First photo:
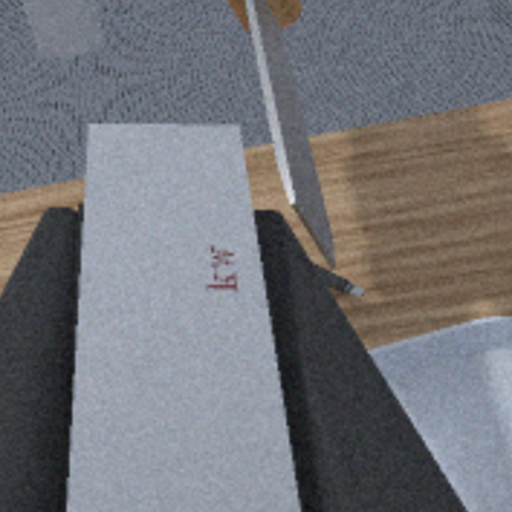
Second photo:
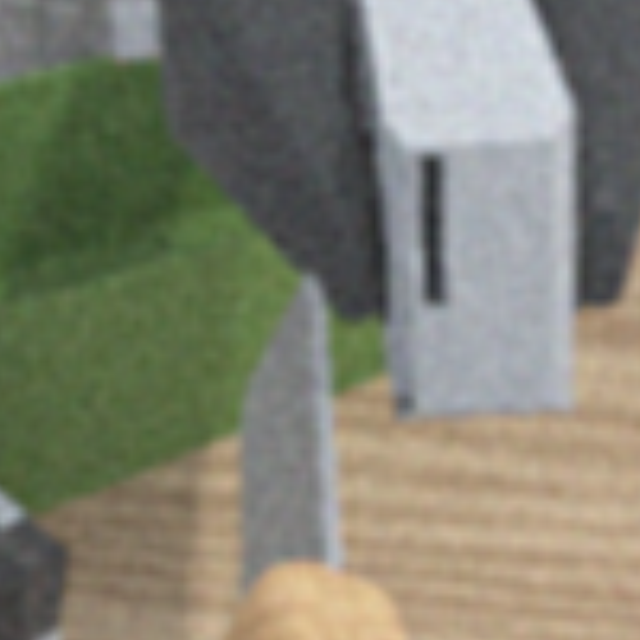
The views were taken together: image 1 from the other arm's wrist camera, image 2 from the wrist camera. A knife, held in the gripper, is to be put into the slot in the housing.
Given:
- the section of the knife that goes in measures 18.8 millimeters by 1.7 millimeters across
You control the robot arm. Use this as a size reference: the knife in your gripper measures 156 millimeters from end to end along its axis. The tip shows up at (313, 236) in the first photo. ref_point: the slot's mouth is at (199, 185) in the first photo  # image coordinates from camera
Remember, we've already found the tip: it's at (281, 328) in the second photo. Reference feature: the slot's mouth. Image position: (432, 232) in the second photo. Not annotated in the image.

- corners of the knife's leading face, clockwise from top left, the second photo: (307, 273), (313, 276), (256, 382), (250, 380)
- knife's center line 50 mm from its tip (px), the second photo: (286, 534)
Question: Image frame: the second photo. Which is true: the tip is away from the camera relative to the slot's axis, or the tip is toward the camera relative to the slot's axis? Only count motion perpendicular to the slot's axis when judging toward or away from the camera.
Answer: away
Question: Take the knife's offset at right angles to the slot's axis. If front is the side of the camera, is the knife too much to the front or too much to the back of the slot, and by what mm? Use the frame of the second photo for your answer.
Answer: Too much to the back, 10.1 mm.
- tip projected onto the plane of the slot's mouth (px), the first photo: (314, 240)
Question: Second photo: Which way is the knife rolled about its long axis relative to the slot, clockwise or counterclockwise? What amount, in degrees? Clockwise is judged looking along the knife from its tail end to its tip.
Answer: clockwise, 29°
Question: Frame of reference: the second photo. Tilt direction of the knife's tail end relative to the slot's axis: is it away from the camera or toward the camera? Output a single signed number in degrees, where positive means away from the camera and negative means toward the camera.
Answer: -1
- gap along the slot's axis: 1.0 mm
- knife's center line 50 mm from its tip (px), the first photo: (273, 57)
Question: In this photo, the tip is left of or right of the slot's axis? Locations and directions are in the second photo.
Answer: left
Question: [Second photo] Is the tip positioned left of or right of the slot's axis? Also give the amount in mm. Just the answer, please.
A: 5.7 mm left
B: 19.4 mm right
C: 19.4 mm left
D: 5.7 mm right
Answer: C
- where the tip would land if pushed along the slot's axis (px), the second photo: (281, 325)
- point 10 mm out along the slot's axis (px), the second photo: (439, 265)
